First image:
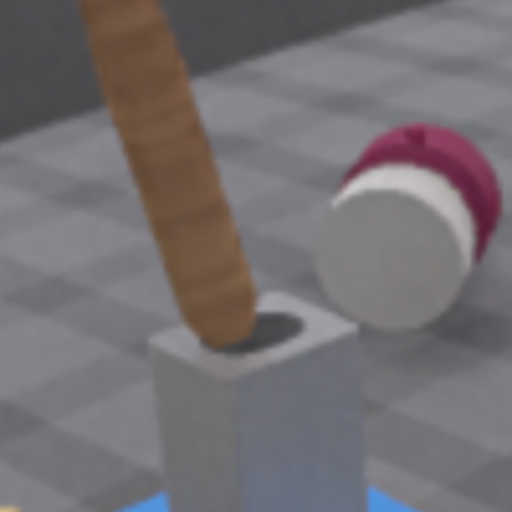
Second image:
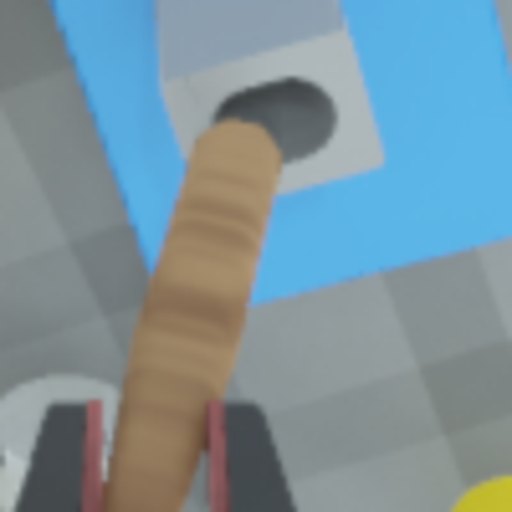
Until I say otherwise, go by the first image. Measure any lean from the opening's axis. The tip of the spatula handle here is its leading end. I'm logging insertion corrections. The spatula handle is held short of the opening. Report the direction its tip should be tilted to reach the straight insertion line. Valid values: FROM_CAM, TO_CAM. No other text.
TO_CAM

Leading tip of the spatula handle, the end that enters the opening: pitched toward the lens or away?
Away

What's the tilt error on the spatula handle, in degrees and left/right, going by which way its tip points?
11° right

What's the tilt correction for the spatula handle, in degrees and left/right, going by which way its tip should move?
11° left

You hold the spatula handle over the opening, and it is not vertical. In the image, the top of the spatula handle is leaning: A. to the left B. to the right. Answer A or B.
A

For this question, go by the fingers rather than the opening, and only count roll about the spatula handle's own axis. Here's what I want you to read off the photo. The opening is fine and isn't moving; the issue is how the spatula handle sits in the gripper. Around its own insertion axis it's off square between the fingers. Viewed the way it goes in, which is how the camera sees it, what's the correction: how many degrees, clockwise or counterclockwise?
9 degrees counterclockwise

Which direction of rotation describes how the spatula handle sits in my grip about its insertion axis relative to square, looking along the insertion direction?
Clockwise

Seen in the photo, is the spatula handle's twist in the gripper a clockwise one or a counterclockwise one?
It's a clockwise twist.

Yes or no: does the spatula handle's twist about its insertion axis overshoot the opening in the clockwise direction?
Yes

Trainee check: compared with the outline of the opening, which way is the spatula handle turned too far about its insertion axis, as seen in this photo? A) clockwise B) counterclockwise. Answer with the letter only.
A

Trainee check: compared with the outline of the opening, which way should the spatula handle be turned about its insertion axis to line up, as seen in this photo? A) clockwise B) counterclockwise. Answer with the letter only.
B

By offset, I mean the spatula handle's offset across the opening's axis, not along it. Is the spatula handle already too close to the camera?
Yes

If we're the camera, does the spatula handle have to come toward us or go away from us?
away from us

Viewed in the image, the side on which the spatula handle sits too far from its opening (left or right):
Left

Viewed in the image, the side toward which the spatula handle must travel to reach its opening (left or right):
Right

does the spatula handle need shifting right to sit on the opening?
yes
